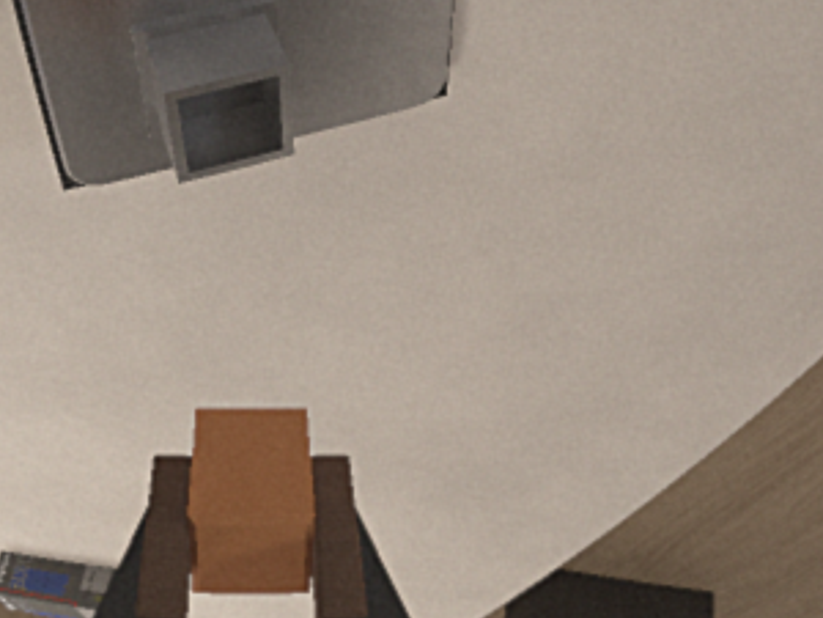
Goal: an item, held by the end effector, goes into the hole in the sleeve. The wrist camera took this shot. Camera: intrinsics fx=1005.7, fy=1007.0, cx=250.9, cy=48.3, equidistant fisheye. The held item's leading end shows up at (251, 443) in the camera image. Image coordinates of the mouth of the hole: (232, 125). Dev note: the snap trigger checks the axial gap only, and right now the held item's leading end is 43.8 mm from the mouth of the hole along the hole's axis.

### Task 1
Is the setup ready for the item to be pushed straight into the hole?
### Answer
No. Swing the item's back end 11° to the right and 22° further from the camera, pivoting on its leading end. Turn it 6° anticlockwise, as seen from its back end. Shift the item 13 mm to the right and 18 mm nearer to the camera. Then push it straight in.

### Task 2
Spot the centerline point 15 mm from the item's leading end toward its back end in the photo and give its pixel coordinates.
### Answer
(251, 519)

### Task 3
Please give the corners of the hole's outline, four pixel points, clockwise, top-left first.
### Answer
(176, 99), (278, 75), (283, 149), (188, 173)

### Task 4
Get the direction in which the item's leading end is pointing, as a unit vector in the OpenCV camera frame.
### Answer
[0.00, -0.34, 0.94]

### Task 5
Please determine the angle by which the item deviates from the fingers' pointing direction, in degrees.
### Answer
0
